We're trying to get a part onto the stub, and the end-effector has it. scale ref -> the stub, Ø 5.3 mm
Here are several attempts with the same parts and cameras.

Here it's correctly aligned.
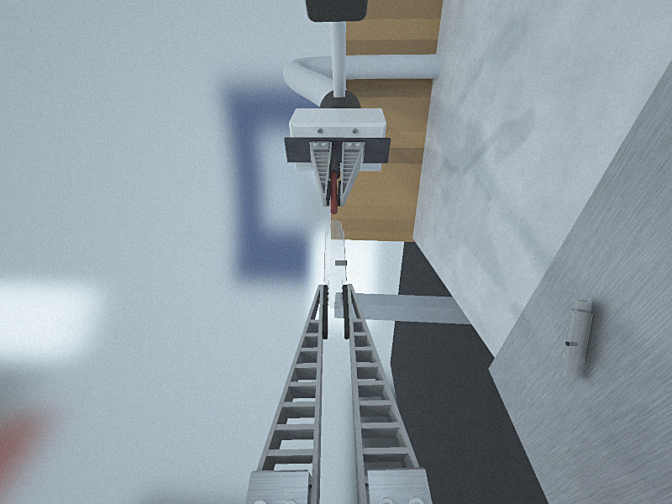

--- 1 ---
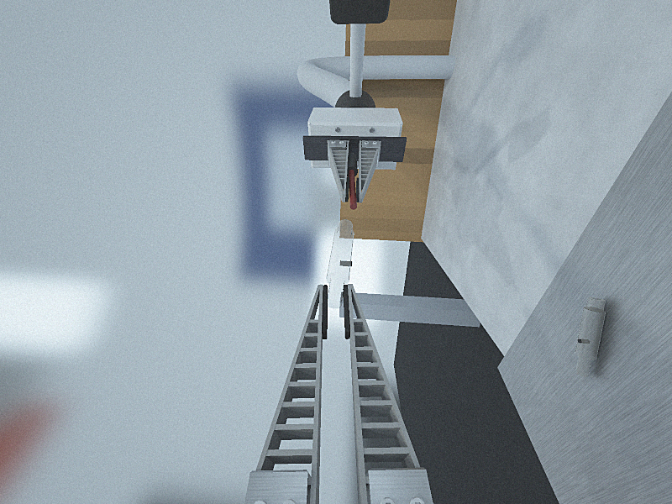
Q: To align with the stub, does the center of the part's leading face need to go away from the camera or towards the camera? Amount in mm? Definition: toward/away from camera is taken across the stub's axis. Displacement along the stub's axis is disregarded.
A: Away, 2.5 mm
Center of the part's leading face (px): (345, 224)
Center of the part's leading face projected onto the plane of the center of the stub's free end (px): (345, 204)
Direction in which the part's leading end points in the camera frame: [0.12, -0.69, 0.71]

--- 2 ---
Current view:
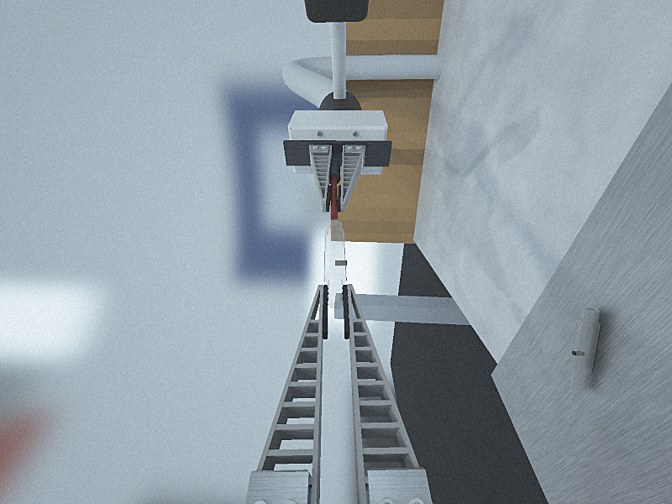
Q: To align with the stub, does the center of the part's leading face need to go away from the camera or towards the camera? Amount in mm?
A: 0.0 mm
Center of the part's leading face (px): (334, 225)
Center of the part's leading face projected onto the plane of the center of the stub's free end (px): (334, 217)
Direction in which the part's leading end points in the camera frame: [-0.01, -0.69, 0.72]

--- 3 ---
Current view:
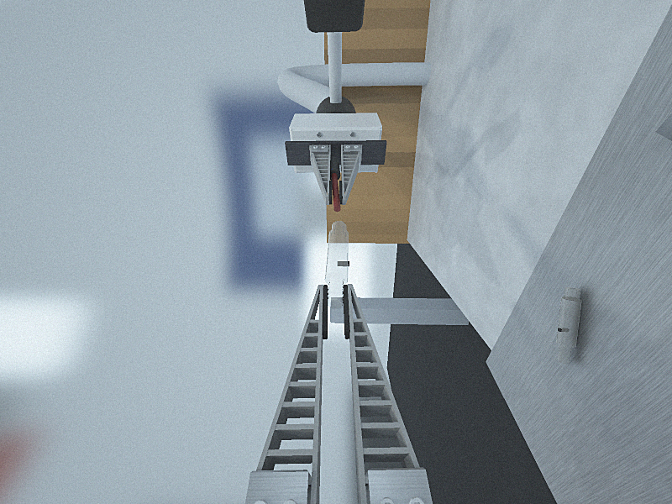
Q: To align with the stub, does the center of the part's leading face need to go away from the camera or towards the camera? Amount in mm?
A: Away, 2.7 mm
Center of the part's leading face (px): (339, 226)
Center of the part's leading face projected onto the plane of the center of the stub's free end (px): (337, 206)
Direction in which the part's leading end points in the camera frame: [0.04, -0.68, 0.73]

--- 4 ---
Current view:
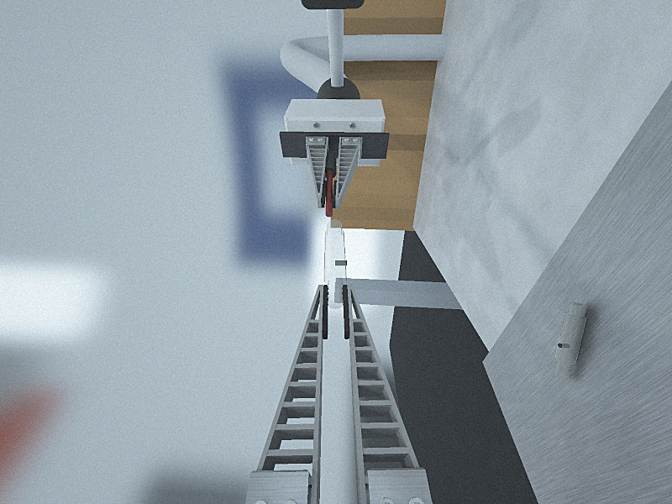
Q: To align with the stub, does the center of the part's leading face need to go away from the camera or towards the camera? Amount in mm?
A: Away, 0.3 mm
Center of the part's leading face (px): (334, 225)
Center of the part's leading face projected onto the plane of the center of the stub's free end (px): (334, 214)
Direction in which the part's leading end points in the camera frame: [-0.01, -0.69, 0.72]
